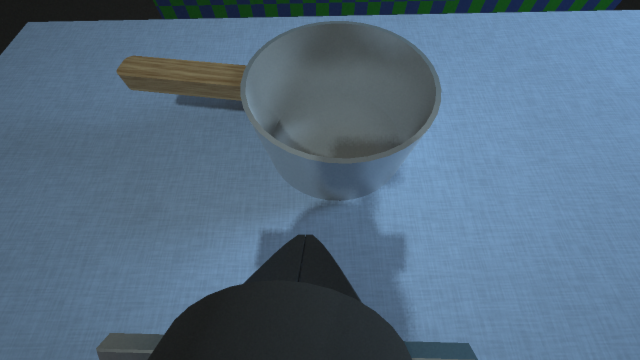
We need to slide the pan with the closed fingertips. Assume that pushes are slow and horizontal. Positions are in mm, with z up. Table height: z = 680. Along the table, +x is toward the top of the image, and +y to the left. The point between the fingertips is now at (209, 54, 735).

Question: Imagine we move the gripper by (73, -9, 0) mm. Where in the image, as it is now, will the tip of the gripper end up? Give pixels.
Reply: (322, 133)

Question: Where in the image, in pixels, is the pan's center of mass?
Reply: (330, 120)

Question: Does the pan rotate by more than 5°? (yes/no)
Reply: no
